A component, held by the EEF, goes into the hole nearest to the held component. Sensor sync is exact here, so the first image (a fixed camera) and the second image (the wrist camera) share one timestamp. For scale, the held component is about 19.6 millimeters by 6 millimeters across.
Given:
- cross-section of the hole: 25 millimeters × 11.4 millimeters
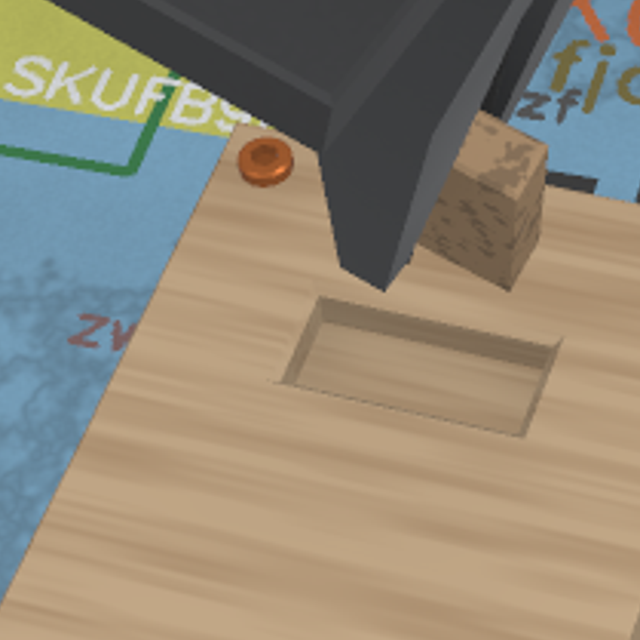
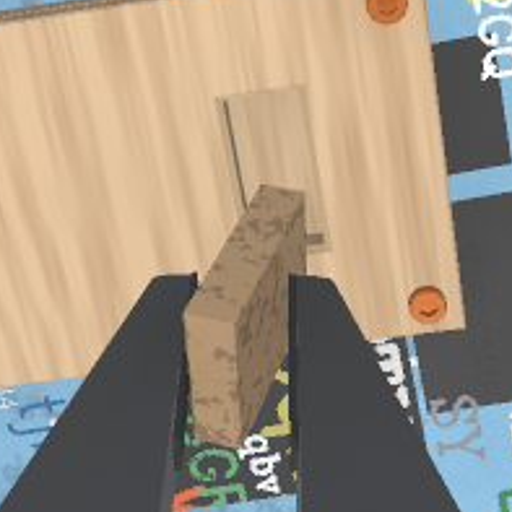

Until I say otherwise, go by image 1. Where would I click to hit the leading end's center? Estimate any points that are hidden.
(434, 221)
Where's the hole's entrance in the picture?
(415, 357)
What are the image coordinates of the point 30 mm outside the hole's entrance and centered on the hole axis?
(391, 157)
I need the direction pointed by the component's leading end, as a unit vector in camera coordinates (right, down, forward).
[-0.01, 0.36, 0.93]
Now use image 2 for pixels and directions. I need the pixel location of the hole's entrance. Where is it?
(274, 175)
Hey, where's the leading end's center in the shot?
(285, 245)
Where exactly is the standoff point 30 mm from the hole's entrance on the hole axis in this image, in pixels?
(262, 263)
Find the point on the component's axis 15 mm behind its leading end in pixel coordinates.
(246, 320)
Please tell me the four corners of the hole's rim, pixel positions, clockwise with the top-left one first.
(222, 102), (298, 91), (324, 246), (251, 256)
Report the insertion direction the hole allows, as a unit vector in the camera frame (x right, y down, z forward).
[0.03, -0.32, 0.95]
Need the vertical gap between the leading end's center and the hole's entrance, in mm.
19
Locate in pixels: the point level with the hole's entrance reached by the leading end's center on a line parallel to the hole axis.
(290, 191)
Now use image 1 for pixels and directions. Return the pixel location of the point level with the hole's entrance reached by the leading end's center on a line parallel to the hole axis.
(448, 347)
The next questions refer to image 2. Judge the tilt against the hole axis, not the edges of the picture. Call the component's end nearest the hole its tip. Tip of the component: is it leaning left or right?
Right.
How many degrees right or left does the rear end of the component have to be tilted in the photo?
15° right.
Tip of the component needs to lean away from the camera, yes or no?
Yes
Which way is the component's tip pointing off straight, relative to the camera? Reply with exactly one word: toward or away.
toward
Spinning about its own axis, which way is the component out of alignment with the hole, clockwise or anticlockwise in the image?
It's out clockwise.
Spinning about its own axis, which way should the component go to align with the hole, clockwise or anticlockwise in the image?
It should go anticlockwise.
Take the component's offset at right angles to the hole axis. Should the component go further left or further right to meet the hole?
left
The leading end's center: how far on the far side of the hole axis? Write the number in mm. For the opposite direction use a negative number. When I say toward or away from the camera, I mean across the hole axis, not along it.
2
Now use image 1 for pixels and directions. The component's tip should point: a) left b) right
b
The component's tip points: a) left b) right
a
